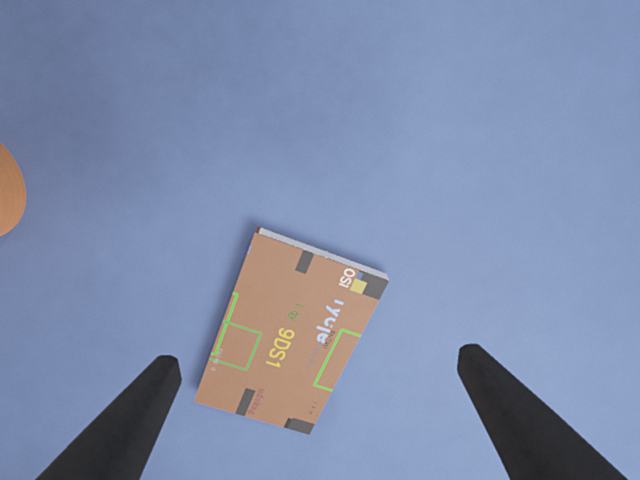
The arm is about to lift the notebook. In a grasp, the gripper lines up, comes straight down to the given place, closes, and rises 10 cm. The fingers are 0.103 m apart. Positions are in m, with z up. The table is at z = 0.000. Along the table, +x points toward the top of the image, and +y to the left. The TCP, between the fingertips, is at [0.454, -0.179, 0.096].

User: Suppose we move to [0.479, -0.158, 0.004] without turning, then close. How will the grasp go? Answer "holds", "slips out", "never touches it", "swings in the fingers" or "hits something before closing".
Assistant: slips out

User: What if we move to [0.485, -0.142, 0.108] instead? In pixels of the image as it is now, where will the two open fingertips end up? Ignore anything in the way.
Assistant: [31, 314] and [363, 302]

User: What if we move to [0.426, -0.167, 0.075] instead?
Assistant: [175, 388] and [405, 379]

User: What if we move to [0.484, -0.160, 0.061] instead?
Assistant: [151, 257] and [391, 248]

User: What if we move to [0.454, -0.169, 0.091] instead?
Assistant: [158, 360] and [426, 350]

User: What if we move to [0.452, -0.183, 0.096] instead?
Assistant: [189, 374] and [466, 363]

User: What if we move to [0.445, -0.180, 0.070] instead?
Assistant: [203, 345] and [435, 336]

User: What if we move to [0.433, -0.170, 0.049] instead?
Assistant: [198, 340] and [401, 333]

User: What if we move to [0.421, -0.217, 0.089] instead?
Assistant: [284, 421] and [529, 412]
